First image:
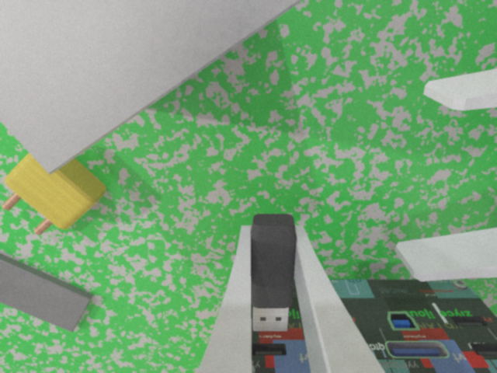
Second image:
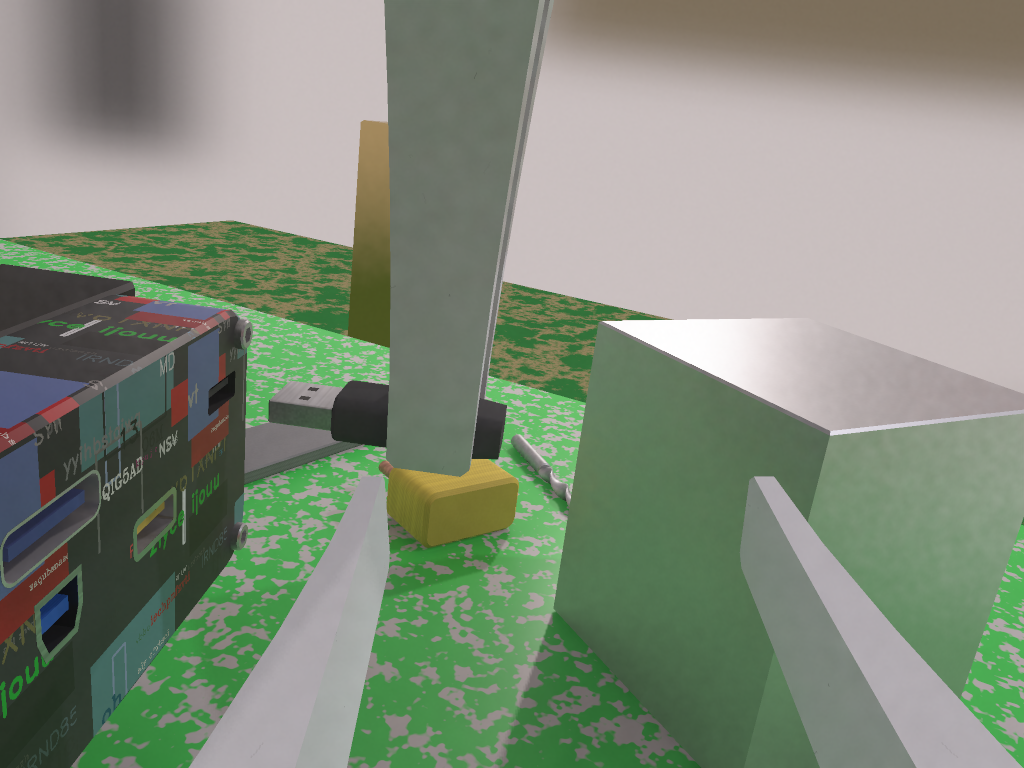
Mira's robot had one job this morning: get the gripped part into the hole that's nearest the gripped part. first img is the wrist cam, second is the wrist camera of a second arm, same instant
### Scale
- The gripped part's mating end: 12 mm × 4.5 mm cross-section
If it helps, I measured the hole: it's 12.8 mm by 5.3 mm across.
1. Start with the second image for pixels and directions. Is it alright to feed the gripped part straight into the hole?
Yes. It's lined up and straight, so slide it straight in.
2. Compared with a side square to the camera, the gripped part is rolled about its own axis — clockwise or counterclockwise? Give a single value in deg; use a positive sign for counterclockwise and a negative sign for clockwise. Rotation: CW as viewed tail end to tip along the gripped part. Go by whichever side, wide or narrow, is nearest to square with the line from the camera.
+22
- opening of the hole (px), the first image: [268, 349]
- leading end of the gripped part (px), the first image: [269, 326]
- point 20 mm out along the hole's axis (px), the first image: [270, 306]
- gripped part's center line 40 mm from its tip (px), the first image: [273, 227]
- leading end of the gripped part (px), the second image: [279, 400]
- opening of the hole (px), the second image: [222, 392]
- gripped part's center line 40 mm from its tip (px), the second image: [487, 429]
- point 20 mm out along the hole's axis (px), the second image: [325, 406]
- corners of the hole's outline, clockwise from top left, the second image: [208, 390], [235, 369], [234, 394], [208, 417]
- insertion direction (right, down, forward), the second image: [-0.99, -0.14, 0.03]
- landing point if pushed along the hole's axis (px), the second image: [221, 392]
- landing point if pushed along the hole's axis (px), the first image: [269, 349]
